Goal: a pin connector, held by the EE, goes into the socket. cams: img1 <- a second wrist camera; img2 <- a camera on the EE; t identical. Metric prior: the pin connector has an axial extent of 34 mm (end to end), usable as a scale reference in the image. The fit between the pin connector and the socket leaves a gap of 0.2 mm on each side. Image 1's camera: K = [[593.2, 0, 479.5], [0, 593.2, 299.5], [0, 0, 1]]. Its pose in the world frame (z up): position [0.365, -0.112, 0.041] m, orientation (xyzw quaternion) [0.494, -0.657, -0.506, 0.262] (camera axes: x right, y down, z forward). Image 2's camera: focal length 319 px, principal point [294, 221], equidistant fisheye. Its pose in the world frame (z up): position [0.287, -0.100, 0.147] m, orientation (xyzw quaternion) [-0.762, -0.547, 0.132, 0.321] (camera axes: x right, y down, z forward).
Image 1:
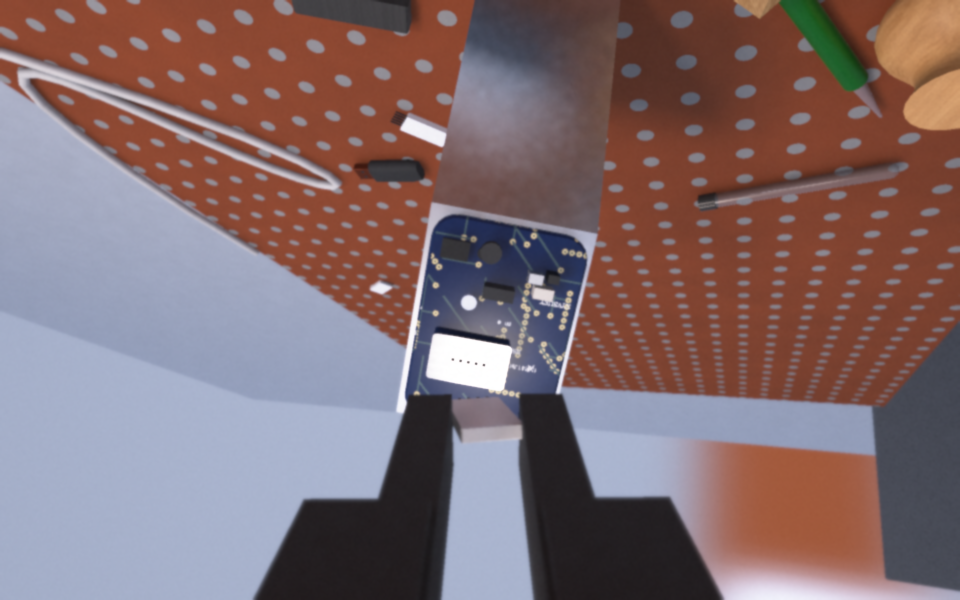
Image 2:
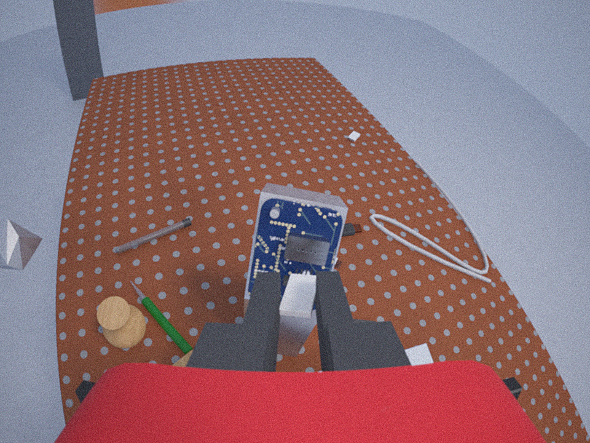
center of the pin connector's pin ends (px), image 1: [468, 398]
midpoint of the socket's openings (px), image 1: [468, 362]
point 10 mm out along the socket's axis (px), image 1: [467, 373]
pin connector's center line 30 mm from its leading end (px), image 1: [488, 428]
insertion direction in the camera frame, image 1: [0.01, -0.25, 0.97]
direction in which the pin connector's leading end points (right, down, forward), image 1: [-0.17, -0.06, 0.98]
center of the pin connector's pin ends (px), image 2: [307, 269]
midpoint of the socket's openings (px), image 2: [306, 251]
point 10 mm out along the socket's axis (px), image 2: [307, 257]
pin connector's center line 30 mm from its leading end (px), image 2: [296, 307]
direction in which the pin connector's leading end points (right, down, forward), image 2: [0.18, -0.43, 0.88]
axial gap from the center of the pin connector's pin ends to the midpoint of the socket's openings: 28 mm
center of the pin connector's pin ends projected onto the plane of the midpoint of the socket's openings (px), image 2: [305, 250]
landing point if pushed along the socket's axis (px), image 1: [470, 362]
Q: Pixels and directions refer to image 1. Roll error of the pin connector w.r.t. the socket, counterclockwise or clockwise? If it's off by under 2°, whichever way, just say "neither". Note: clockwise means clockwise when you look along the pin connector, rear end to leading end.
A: counterclockwise
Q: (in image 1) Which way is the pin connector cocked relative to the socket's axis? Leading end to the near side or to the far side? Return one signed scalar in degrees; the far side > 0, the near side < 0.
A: +11.9
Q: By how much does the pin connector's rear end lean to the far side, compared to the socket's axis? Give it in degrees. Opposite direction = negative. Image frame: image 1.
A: -11.9
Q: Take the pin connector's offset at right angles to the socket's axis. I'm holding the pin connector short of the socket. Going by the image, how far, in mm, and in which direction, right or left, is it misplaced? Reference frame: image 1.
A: 1 mm, right
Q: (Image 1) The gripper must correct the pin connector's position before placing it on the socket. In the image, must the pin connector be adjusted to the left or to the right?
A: To the left
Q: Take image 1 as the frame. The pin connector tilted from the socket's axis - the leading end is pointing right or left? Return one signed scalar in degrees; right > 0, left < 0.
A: -9.5
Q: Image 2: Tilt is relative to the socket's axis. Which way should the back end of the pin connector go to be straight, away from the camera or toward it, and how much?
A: Toward the camera, 10.3 degrees.
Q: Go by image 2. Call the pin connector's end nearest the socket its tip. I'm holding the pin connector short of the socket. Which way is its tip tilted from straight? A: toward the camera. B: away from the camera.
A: A
